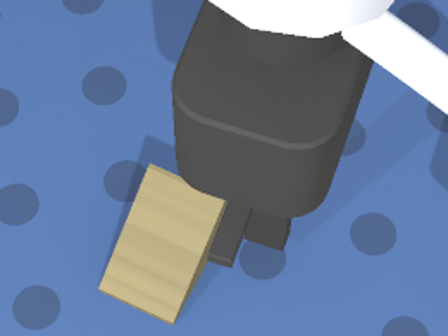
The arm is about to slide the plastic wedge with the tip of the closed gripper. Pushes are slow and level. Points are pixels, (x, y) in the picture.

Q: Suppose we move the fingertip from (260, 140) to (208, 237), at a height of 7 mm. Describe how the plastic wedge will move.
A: It slides, and turns clockwise by about 15° (seen from above).

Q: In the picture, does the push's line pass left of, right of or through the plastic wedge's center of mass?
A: Right of it

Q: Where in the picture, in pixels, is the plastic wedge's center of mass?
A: (169, 235)
